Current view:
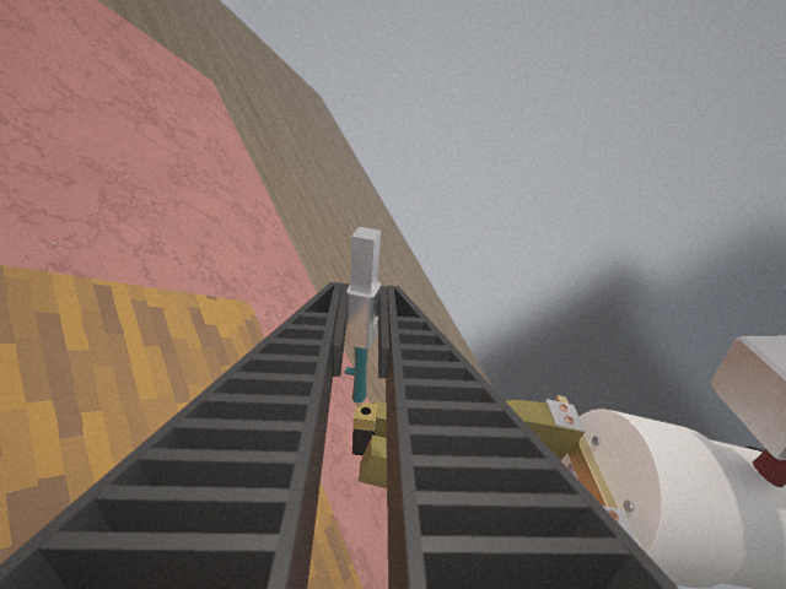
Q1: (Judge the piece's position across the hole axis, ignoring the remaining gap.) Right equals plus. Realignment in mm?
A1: 3.0 mm
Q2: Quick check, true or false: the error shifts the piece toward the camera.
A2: True
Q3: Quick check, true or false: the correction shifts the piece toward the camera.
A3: False
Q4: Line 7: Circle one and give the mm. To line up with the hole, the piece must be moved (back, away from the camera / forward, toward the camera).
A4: Back, away from the camera, 5.9 mm
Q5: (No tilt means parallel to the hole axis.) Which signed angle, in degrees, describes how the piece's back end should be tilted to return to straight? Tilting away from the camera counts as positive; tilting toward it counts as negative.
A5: +2.3°
